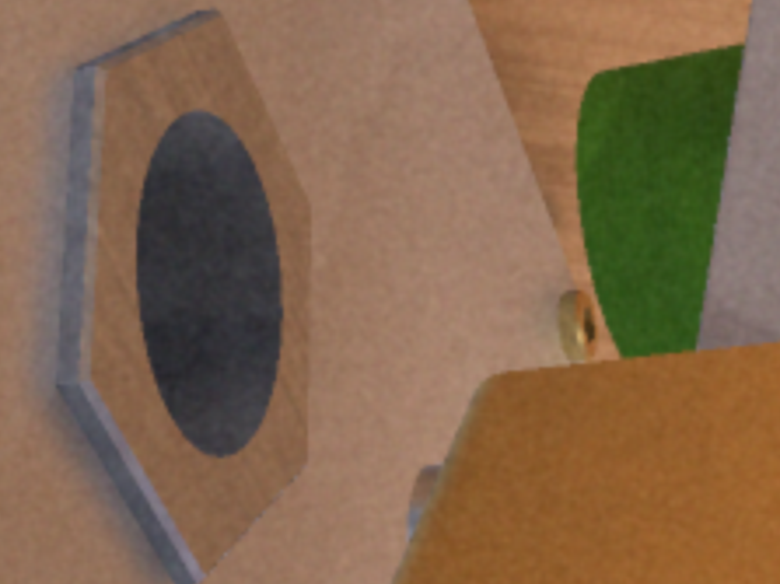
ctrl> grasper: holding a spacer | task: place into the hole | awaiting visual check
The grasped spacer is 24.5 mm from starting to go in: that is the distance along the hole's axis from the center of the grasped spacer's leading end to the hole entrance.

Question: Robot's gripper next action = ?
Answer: Tilt the spacer's tail end 3 deg toward the bottom of the picture and 3 deg further from the camera, pivoting on its leading end. Then push it straight in.
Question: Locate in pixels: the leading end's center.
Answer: (630, 225)
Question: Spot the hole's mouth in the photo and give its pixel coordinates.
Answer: (214, 281)
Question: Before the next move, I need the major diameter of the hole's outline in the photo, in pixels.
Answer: 347
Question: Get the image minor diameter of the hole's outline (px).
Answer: 144
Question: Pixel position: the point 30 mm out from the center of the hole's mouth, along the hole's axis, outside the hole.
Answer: (724, 213)
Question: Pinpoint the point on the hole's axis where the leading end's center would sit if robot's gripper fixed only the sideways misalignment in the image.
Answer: (628, 225)
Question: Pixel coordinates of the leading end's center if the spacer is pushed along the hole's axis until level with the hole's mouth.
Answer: (216, 280)
